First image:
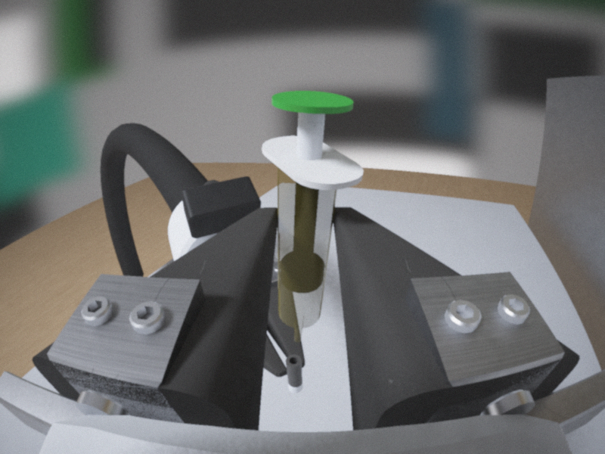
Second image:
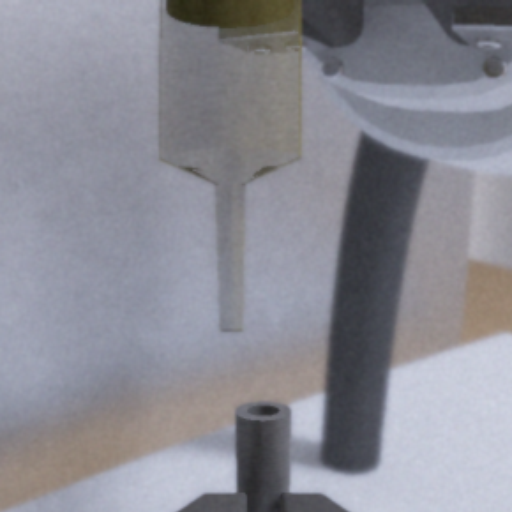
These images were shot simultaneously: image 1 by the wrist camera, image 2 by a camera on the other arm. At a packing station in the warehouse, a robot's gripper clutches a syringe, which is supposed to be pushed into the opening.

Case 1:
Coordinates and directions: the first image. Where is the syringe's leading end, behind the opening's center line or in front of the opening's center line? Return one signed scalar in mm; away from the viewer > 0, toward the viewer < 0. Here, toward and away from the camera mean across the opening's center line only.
3.4
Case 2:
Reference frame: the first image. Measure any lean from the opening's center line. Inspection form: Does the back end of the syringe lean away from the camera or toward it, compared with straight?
The back end leans 7° toward the camera.
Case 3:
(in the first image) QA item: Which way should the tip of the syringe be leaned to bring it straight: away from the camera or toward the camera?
The tip should be leaned 7° toward the camera.
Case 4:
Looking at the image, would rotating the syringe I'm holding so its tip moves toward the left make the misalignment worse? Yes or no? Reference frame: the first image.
Yes
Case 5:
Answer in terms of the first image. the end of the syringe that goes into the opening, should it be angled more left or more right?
right
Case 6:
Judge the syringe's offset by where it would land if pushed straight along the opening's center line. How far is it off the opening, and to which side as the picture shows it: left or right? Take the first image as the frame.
2.4 mm to the right
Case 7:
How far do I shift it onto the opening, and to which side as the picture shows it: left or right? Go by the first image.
2.4 mm to the left
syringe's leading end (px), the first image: x=297, y=339
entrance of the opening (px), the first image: x=293, y=360
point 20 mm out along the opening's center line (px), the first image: x=291, y=331
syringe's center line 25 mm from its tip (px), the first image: x=300, y=302
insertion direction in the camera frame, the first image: [0.02, 0.88, 0.48]
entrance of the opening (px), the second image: x=263, y=410
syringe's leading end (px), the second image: x=231, y=331
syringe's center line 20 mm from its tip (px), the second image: x=230, y=158
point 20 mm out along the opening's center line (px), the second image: x=263, y=247
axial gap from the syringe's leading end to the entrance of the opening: 10.5 mm
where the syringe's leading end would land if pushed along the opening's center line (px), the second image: x=233, y=416
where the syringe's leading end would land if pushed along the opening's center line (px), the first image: x=298, y=354
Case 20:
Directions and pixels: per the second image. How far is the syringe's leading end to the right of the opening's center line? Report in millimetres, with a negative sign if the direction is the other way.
-3.7
